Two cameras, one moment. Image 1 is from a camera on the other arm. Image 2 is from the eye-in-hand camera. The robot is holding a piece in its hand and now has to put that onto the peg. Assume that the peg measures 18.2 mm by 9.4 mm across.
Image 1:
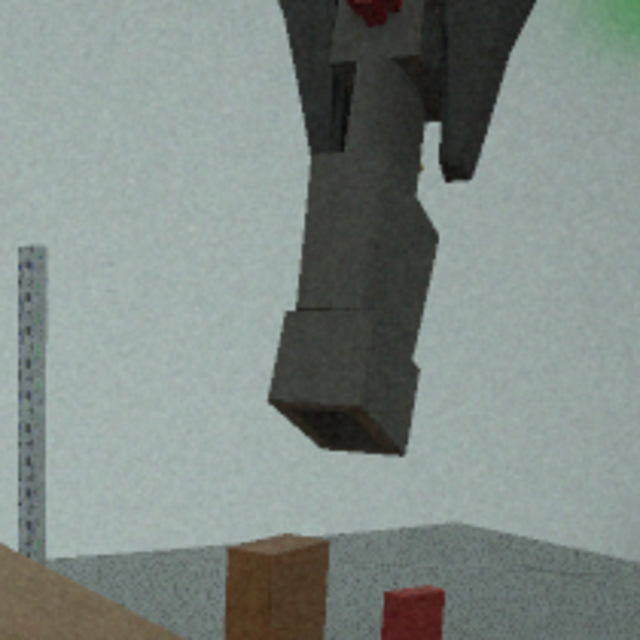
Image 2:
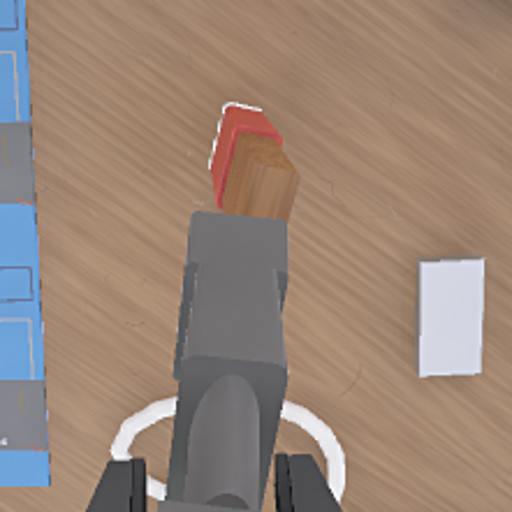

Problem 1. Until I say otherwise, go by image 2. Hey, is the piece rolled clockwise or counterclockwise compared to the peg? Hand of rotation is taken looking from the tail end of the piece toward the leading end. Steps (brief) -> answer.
Across its leading end, its midline runs from (184, 270) to (277, 280)
Matched to the peg, that would run from (185, 265) to (276, 285)
So it's rolled about 8° counterclockwise
Answer: Counterclockwise

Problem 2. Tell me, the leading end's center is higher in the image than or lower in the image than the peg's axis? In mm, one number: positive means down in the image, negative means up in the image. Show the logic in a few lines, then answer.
Leading end at (230, 275), peg at (265, 214)
Gap along the axis ≈ 18.9 mm
Pushed straight on, it lands at (227, 254)
Its miss has a component of 40.9 px down in the image
Scale that way ≈ 5.05 px/mm
Offset = 40.9 / 5.05 = 8.1 mm
Answer: 8.1

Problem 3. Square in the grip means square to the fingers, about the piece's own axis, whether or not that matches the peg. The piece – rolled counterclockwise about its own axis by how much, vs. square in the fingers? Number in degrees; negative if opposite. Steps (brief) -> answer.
Across its leading end, its midline runs from (184, 270) to (277, 280)
Square in the fingers, that would run from (184, 275) to (278, 274)
So it's rolled about 8° clockwise
Answer: -8

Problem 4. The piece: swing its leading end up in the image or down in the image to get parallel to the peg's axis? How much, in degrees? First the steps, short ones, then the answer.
Leading end at (230, 275)
50 mm back along its center line: (222, 466)
If it were straight, that would be at (242, 350)
The difference has a component of 124.6 px down in the image
At about 6.52 px/mm, that's 124.6 / 6.52 = 19.1 mm
Its tail end leans asin(19.1 / 50) = 22° that way, so its leading end points up in the image
Answer: 22° down

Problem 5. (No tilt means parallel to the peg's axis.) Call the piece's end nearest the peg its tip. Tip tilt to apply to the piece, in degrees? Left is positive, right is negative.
+3°

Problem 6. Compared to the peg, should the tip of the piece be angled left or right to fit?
Left.

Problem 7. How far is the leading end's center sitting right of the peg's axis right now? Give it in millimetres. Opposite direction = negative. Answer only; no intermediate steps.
-7.1
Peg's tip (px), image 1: (280, 543)
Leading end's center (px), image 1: (339, 430)
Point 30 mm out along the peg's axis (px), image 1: (285, 363)
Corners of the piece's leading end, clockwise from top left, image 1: (264, 400), (360, 406), (407, 457), (320, 450)
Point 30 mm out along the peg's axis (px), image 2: (276, 242)
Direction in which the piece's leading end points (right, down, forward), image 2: [0.11, -0.66, 0.75]
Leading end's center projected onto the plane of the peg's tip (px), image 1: (334, 540)

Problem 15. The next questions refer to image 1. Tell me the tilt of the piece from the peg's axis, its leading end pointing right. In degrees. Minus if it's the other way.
-10

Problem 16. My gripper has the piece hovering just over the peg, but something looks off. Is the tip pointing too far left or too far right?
Too far left.
